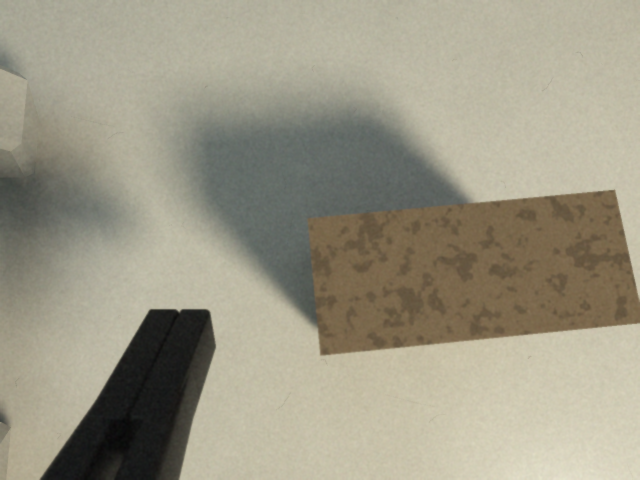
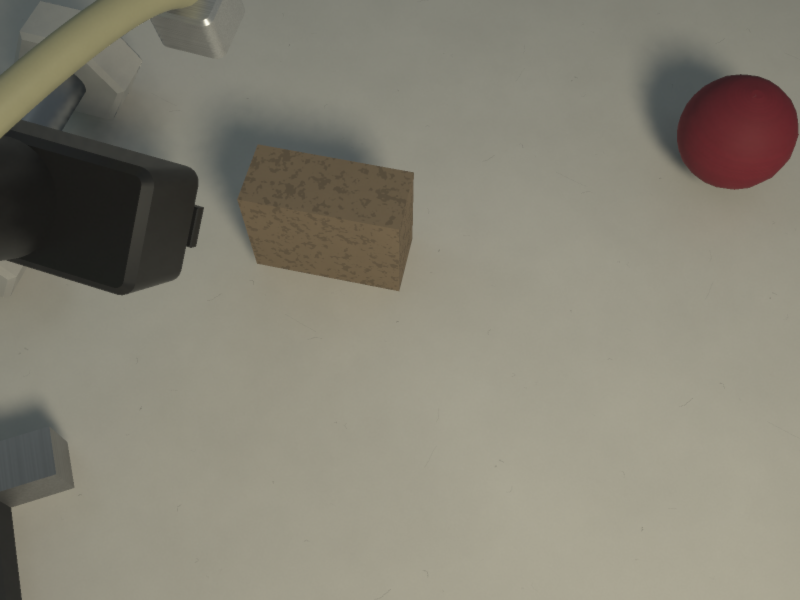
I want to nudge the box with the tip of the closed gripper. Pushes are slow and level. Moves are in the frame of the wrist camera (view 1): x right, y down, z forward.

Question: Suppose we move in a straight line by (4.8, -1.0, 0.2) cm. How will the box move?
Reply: It slides along with almost no turn.

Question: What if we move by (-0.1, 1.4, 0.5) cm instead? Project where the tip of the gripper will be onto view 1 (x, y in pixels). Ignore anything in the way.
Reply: (187, 369)
